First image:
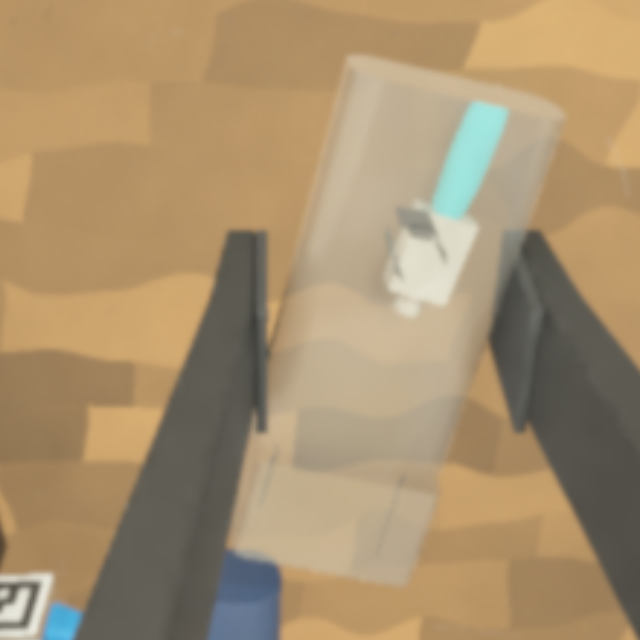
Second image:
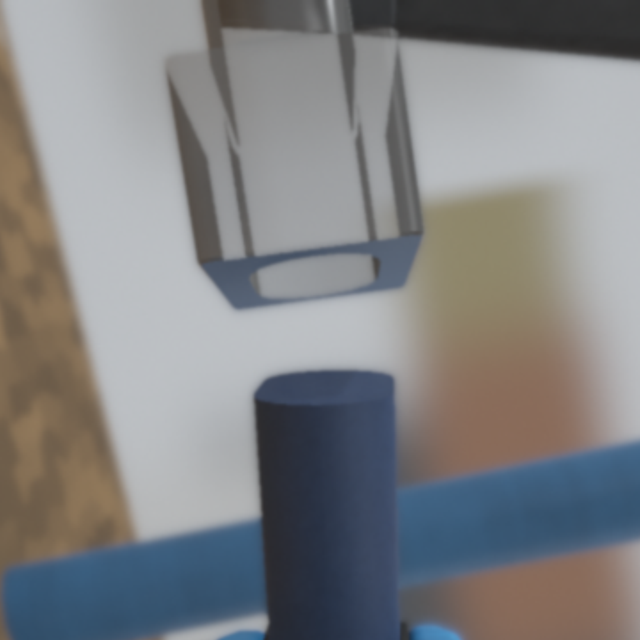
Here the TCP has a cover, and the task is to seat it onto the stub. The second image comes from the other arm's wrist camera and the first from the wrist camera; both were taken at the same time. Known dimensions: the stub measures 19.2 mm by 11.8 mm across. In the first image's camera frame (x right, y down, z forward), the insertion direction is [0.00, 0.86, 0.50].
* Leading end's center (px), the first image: (316, 533)
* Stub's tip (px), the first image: (221, 574)
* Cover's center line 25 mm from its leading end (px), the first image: (359, 395)
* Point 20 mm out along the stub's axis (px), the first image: (219, 475)
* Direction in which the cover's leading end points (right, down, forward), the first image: [-0.23, 0.89, 0.39]
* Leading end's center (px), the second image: (316, 278)
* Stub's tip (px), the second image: (326, 384)
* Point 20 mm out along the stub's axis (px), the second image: (316, 133)
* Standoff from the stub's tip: 8.2 mm
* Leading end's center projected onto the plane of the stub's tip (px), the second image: (320, 361)
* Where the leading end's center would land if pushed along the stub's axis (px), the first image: (315, 572)

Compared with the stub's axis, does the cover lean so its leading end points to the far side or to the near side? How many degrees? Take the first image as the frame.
7 deg to the near side

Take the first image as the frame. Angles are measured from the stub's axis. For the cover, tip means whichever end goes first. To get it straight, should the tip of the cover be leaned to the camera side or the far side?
Lean it 7° to the far side.

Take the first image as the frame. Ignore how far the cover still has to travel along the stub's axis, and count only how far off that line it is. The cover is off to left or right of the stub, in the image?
Right

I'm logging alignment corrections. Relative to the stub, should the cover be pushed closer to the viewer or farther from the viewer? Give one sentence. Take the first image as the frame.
It should be pushed closer to the viewer.

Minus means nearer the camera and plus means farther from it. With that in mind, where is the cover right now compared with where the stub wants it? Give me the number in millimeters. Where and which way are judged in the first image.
+0.9 mm

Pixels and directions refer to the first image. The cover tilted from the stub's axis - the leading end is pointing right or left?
Left

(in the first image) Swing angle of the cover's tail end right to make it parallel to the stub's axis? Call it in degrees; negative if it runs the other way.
-13

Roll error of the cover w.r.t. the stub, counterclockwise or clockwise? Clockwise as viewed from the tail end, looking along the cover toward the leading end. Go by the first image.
Counterclockwise

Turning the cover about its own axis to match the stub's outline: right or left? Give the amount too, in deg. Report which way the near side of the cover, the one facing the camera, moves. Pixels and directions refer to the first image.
4 deg left
